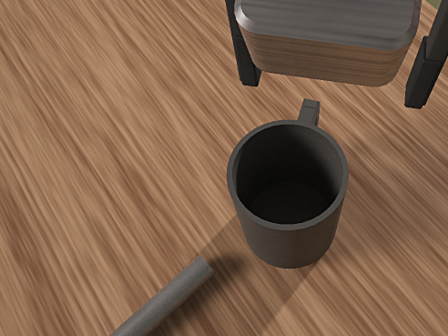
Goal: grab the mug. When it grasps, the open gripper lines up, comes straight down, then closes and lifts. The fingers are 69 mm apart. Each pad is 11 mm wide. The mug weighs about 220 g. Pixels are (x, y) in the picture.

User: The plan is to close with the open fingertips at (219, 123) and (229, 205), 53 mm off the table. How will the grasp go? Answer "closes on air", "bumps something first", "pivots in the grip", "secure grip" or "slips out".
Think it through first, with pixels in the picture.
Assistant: Way in: a finger hits the mug at (231, 180).
Answer: bumps something first
